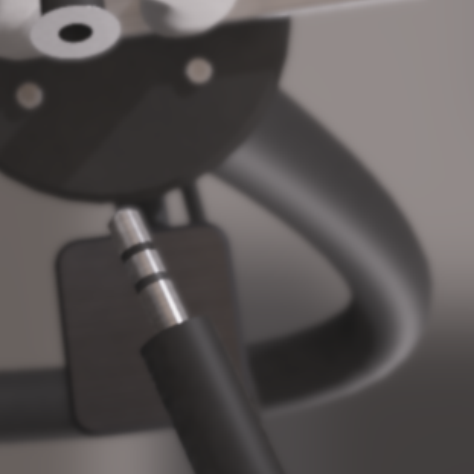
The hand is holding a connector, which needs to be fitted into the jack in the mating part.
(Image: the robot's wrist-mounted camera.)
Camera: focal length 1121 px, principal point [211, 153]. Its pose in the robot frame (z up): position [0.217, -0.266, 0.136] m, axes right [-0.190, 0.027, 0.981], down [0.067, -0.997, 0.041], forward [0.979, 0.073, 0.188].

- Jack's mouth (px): [75, 32]
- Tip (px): [120, 215]
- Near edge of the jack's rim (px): [74, 22]
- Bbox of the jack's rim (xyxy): [57, 22, 93, 42]
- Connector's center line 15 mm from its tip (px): [180, 345]
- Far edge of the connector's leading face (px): [120, 220]
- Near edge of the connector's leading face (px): [120, 210]
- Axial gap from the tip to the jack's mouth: 19.6 mm
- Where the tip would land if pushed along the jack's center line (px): [100, 56]

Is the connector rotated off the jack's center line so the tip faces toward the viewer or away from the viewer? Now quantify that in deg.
1° toward

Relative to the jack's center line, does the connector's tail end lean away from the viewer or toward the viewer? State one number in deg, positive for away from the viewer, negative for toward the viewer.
1

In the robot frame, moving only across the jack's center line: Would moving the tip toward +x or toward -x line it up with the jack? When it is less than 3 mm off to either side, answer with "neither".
-x

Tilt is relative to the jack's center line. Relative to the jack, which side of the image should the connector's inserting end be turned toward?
Right

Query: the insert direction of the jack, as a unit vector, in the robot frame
[0.42, 0.90, -0.10]

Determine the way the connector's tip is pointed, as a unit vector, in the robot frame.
[0.41, 0.83, -0.37]

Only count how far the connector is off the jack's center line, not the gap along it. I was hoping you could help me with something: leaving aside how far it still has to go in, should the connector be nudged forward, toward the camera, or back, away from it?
forward

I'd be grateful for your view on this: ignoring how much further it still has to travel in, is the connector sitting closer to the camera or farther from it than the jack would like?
farther
